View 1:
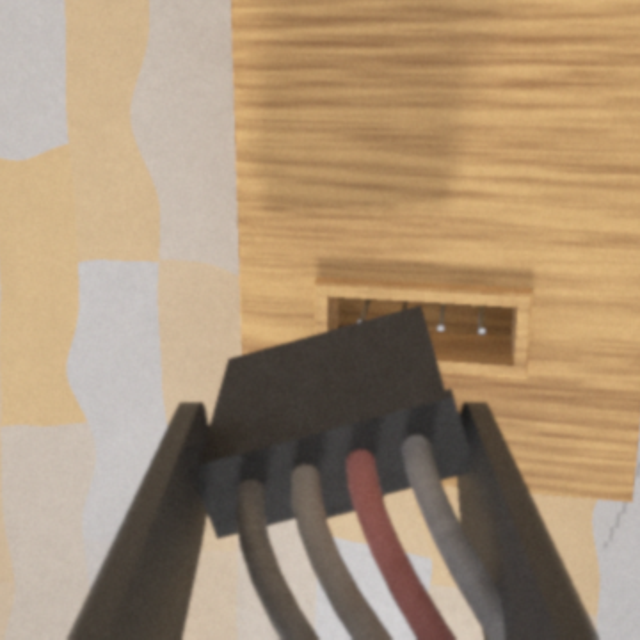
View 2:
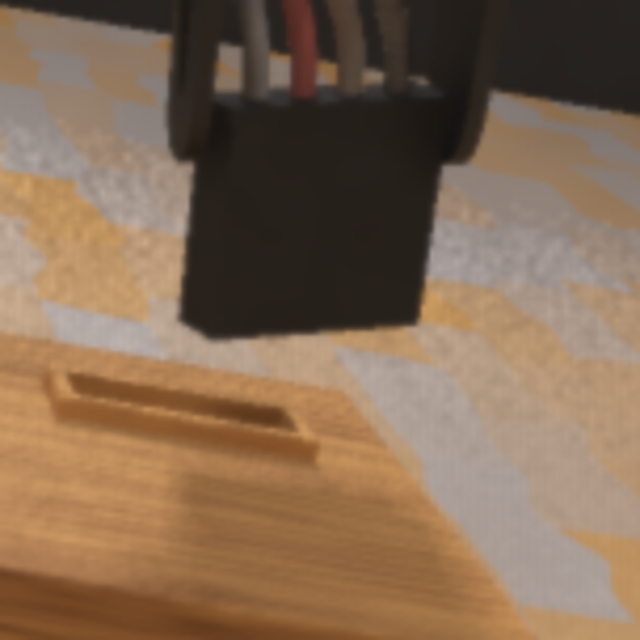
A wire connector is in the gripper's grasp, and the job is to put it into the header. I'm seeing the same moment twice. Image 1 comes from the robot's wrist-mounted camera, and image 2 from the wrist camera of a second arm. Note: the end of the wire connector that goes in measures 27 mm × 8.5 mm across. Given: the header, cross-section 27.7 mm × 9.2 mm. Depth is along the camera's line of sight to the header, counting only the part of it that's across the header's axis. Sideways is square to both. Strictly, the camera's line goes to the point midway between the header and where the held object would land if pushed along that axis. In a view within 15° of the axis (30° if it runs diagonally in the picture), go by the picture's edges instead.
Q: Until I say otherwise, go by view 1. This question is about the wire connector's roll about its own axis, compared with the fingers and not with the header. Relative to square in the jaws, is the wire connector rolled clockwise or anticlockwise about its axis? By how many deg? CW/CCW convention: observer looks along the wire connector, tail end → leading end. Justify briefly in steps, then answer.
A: Across its leading end, its midline runs from (238, 385) to (429, 332)
Square in the fingers, that would run from (233, 359) to (432, 359)
So it's rolled about 17° anticlockwise
So: 17° anticlockwise

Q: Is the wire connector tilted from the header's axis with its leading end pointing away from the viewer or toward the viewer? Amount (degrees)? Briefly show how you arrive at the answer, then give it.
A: If it were straight, the wire connector would be seen about 26° from end-on
It's seen about 24° from end-on
Its tail end leans 26 - 24 = 2° toward the viewer, so its leading end points away from the viewer
So: 2° away

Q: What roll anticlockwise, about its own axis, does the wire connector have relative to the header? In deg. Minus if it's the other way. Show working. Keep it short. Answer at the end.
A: Across its leading end, its midline runs from (238, 385) to (429, 332)
Matched to the header, that would run from (233, 359) to (432, 359)
So it's rolled about 17° anticlockwise
So: 17

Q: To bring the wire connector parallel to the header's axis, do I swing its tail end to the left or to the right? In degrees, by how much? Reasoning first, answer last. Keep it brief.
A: Leading end at (332, 359)
20 mm back along its center line: (332, 433)
If it were straight, that would be at (304, 432)
The difference has a component of 27.2 px to the right
At about 8.84 px/mm, that's 27.2 / 8.84 = 3.1 mm
Its tail end leans asin(3.1 / 20) = 9° that way, so its leading end points to the left
So: 9° left

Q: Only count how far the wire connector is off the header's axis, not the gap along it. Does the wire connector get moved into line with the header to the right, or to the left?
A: right
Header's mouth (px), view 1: (419, 331)
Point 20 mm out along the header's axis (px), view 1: (409, 392)
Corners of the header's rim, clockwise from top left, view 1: (326, 296), (517, 307), (514, 366), (326, 353)
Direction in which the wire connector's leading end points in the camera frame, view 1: [0.00, -0.26, 0.97]
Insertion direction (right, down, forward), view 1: [0.16, -0.26, 0.95]
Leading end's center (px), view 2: (297, 324)
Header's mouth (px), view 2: (180, 401)
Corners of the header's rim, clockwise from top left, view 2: (64, 370), (284, 408), (301, 433), (74, 394)
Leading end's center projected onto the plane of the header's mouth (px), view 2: (269, 417)
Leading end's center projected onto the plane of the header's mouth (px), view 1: (345, 325)

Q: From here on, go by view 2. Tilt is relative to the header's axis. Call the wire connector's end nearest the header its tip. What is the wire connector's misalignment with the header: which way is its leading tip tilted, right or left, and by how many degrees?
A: Right, 9 degrees

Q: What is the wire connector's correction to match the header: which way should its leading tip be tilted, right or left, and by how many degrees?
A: Left, 9 degrees
